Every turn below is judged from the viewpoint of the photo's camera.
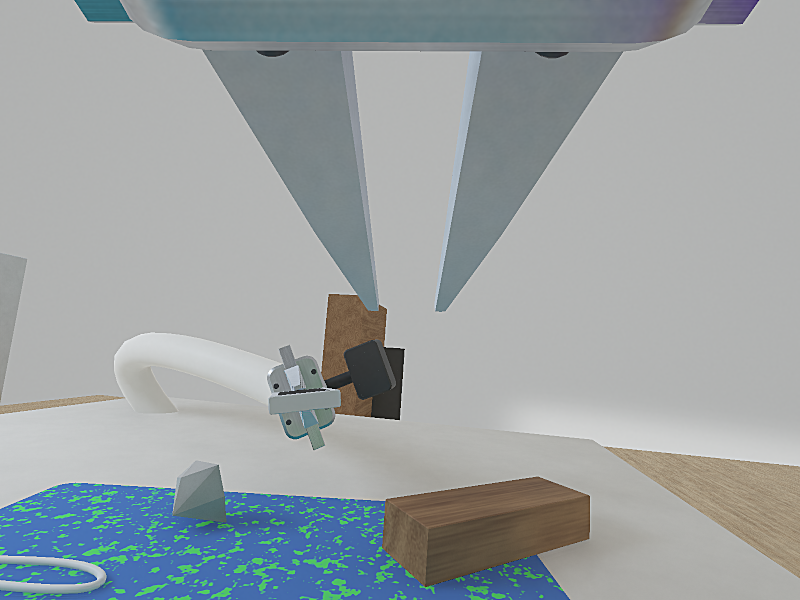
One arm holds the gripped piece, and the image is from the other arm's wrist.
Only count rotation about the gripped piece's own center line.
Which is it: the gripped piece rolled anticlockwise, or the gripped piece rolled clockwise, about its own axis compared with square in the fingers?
Clockwise
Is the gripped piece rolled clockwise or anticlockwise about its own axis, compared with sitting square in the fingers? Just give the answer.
Clockwise
